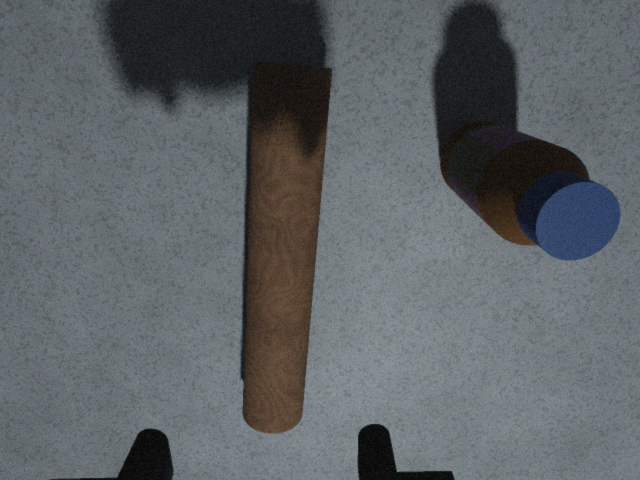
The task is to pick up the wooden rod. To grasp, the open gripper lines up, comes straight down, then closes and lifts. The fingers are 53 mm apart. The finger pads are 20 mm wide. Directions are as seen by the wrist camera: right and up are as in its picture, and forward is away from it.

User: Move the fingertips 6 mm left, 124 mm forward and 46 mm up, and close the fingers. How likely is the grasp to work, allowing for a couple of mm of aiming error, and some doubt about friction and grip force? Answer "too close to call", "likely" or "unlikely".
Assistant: likely

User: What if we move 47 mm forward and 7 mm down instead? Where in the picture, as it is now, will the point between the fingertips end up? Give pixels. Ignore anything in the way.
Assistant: (279, 414)
